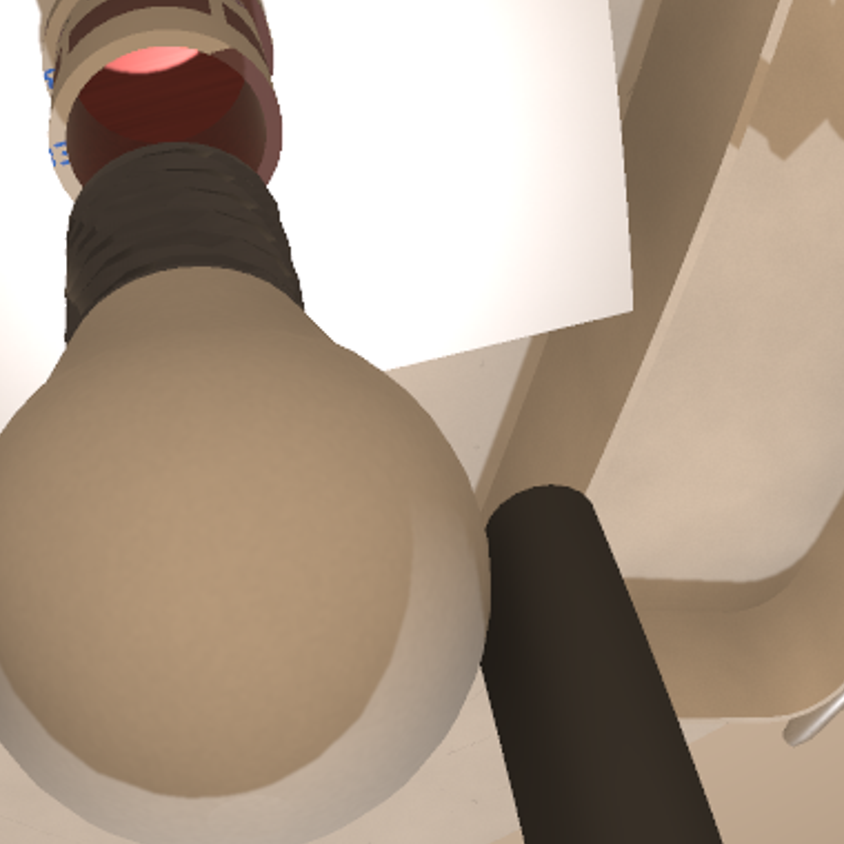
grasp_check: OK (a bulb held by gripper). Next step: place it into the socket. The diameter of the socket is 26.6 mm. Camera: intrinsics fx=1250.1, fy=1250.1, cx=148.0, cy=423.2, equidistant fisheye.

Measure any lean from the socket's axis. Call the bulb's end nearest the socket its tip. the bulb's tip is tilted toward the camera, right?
yes
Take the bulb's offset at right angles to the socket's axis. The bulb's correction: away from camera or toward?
Toward the camera.
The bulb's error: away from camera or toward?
Away from the camera.
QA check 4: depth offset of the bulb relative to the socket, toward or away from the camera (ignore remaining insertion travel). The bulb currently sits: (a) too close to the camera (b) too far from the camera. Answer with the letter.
b
